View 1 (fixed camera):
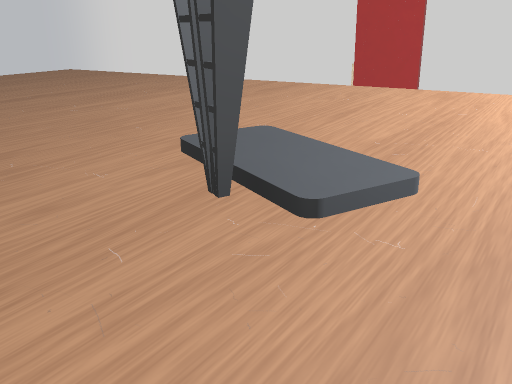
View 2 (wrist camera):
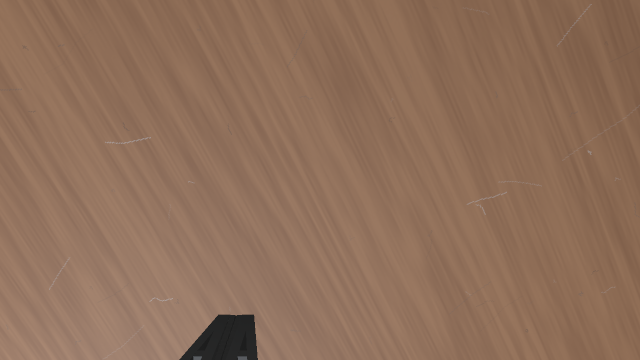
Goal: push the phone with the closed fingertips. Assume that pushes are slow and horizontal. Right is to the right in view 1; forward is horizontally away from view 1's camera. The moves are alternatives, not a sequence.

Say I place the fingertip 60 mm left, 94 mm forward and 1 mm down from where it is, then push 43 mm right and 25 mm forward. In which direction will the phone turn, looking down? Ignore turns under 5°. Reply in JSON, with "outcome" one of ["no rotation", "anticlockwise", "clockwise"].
{"outcome": "clockwise"}

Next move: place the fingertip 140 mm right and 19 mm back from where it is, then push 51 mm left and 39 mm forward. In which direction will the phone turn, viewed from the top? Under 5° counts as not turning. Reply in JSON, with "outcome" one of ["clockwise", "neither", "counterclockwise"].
{"outcome": "neither"}

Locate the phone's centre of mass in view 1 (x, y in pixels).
[281, 159]
